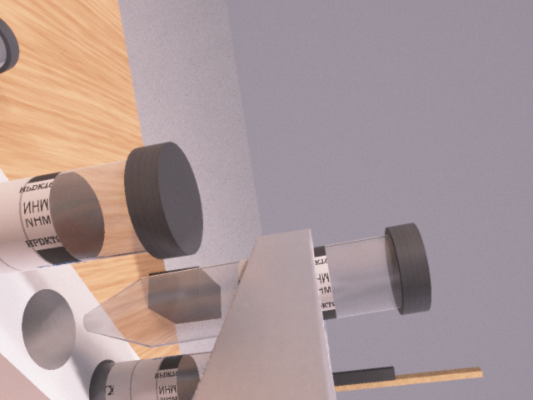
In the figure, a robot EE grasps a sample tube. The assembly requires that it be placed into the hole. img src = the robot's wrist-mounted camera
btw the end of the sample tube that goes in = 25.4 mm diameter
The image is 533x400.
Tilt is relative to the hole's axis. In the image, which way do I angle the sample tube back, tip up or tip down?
Tip up
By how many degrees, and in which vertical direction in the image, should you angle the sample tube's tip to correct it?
2.0° up
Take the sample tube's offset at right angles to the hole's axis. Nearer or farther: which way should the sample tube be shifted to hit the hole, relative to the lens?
Nearer
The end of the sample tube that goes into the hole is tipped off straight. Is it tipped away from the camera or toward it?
toward
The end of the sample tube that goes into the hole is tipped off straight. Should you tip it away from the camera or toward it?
away
